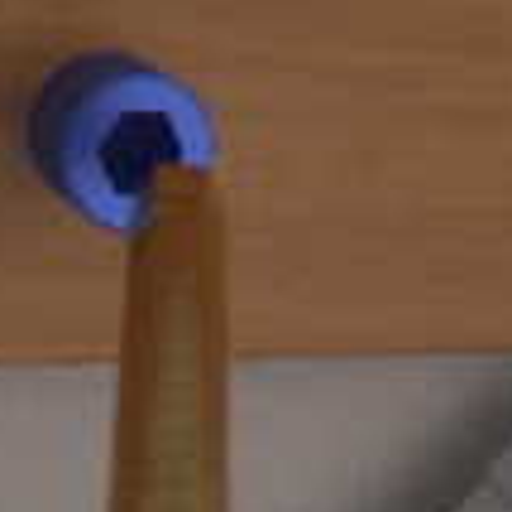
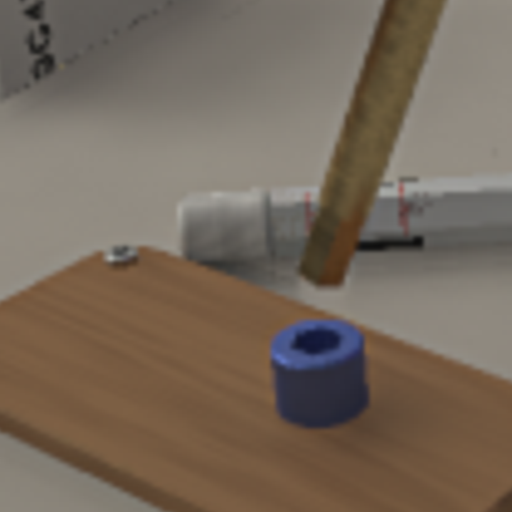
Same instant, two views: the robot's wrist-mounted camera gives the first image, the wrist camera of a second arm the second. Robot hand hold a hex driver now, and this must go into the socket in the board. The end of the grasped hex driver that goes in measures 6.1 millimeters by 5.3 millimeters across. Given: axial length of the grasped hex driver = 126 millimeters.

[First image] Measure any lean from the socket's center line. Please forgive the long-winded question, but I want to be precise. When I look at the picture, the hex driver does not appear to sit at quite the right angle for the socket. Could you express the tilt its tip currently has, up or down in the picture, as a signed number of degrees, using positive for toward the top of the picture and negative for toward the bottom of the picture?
+6°

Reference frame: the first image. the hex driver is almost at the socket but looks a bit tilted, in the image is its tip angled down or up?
its tip is angled up.

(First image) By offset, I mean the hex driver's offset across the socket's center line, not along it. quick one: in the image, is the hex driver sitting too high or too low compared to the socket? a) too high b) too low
b

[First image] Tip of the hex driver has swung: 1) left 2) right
2

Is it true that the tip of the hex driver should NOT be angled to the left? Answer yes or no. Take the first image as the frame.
no
